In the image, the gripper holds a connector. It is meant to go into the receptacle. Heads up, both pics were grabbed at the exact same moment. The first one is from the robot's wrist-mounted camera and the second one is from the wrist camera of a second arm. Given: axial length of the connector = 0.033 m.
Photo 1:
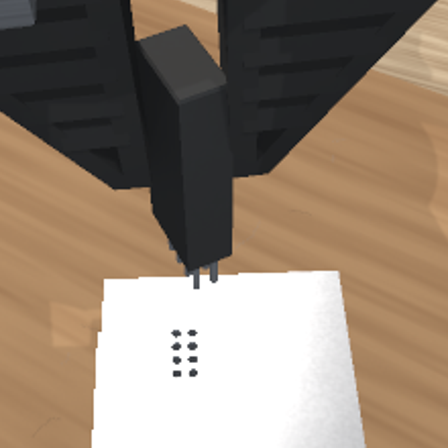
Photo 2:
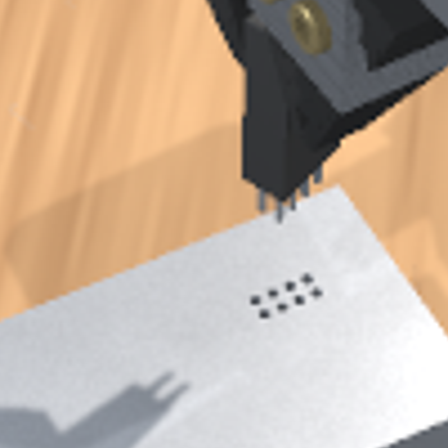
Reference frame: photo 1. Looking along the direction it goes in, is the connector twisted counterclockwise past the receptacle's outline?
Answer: Yes.
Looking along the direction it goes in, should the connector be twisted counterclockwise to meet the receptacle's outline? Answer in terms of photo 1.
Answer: No.
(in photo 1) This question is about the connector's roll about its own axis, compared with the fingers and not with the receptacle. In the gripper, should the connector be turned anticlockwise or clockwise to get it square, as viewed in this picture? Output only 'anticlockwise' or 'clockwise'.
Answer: clockwise
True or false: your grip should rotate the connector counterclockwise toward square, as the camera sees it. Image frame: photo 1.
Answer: False
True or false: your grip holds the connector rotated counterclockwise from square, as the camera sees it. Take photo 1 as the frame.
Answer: True
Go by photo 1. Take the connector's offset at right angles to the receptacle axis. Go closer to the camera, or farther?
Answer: Farther.
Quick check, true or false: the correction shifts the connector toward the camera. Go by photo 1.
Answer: False
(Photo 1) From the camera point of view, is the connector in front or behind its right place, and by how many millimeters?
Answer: In front, 1.5 mm
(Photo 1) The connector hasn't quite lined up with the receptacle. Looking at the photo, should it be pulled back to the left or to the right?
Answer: It should be pulled back to the left.
